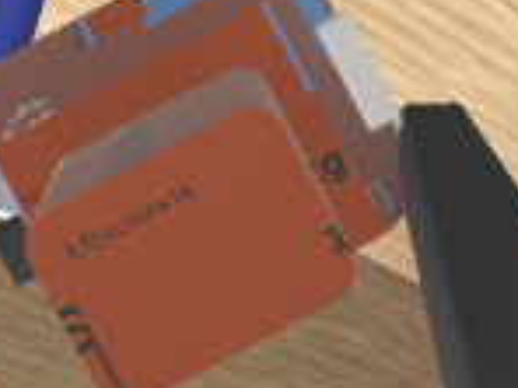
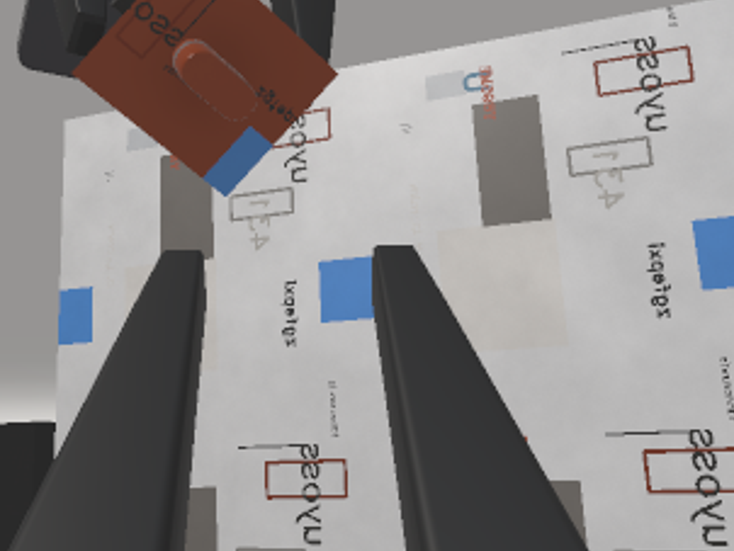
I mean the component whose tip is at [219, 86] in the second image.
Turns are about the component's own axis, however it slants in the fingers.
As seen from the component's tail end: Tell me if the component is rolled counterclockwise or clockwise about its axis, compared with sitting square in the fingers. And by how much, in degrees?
counterclockwise, 26.8 degrees
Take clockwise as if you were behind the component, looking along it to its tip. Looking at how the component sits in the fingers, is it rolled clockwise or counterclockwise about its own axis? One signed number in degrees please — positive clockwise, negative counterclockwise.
-26.8
